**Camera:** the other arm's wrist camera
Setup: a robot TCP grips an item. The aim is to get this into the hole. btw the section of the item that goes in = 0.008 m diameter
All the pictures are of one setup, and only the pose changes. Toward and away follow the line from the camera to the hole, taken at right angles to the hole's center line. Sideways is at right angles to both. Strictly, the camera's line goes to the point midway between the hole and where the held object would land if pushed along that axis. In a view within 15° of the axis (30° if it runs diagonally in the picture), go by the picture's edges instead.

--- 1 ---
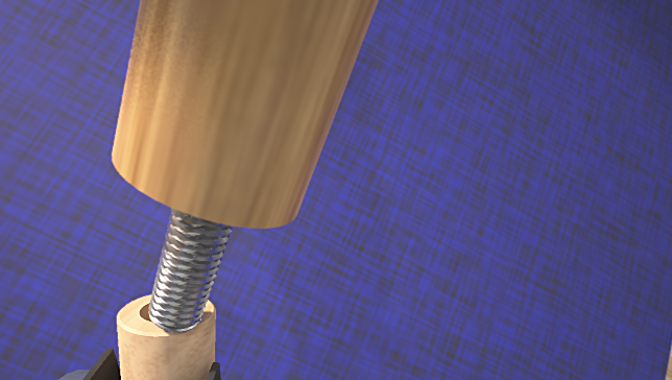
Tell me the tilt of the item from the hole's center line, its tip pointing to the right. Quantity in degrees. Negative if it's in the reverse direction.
-11
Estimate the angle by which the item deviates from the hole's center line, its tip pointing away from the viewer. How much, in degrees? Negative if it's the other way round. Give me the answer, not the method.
19
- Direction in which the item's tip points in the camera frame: [-0.37, 0.80, 0.48]

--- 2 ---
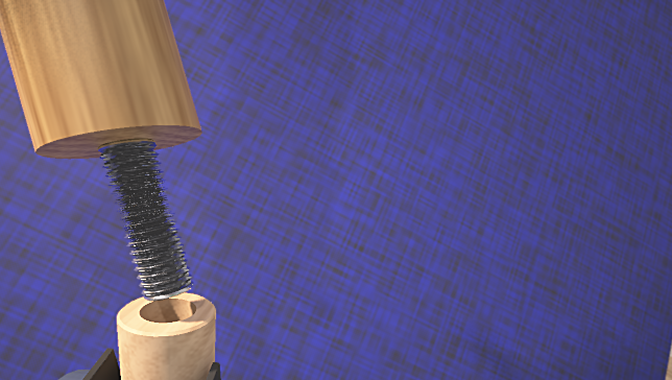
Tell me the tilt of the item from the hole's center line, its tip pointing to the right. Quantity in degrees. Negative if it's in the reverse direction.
14
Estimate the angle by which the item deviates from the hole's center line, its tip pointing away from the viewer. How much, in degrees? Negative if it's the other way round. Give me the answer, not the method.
-8
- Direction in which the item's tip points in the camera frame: [0.18, 0.96, 0.23]

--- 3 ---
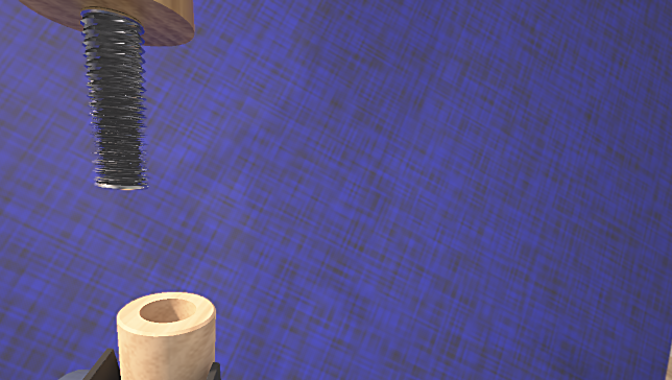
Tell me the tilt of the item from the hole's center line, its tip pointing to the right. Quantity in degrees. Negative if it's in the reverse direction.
0
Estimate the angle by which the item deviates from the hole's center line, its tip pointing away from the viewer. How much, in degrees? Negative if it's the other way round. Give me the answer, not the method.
0
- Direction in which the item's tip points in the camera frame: [-0.08, 0.96, 0.28]

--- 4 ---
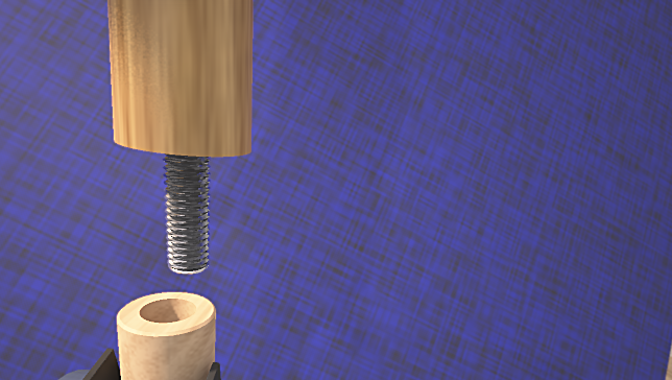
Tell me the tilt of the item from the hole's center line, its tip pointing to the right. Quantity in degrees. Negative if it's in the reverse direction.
1
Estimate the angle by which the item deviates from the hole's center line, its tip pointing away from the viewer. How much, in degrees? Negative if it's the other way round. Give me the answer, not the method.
9
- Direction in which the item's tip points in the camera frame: [-0.11, 0.90, 0.42]

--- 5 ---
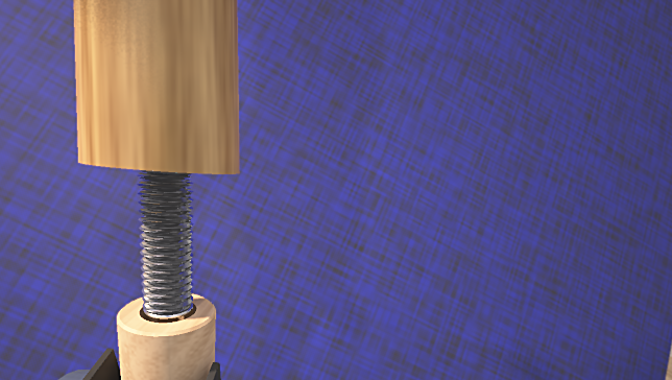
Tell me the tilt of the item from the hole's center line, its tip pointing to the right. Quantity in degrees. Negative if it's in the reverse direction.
0
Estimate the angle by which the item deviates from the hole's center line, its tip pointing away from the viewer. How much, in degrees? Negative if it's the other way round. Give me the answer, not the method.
0
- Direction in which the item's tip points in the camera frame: [-0.08, 0.96, 0.28]

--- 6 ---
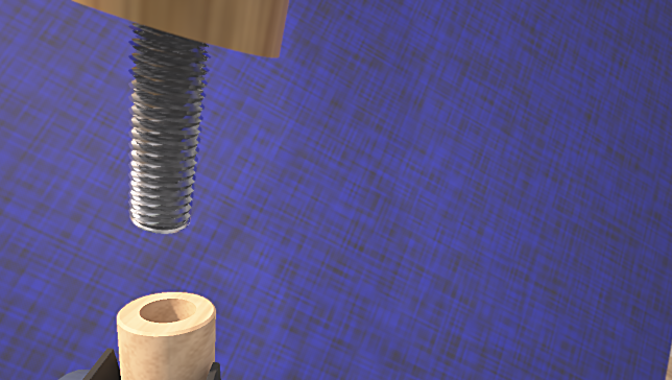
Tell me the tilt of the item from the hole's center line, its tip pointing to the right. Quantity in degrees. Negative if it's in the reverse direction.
-4
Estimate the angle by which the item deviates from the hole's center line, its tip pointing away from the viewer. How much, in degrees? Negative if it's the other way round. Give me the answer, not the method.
21
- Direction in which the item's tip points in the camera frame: [-0.27, 0.79, 0.55]

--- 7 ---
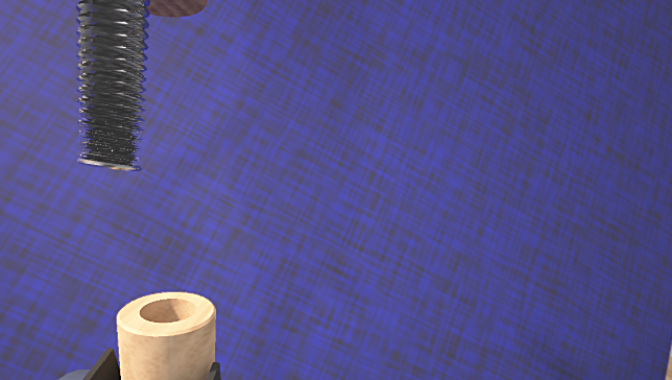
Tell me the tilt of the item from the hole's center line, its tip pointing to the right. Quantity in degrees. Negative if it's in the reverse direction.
-5
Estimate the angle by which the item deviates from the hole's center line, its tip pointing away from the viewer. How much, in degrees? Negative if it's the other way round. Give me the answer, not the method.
0
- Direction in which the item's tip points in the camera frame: [-0.15, 0.96, 0.24]

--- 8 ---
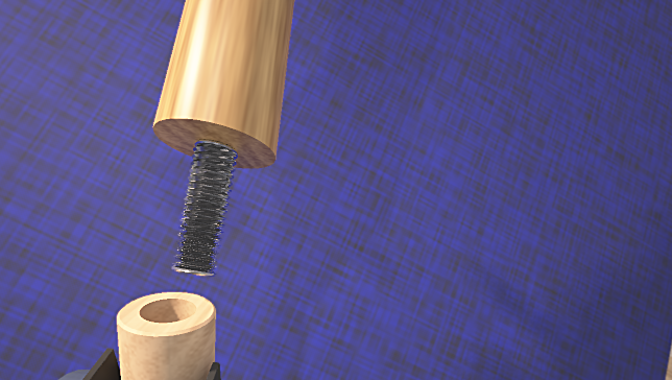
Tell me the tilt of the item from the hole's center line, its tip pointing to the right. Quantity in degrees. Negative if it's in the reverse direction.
-11
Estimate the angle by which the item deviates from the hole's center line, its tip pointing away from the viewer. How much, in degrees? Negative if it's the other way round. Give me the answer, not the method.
-16
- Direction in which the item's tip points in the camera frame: [-0.17, 0.98, -0.04]
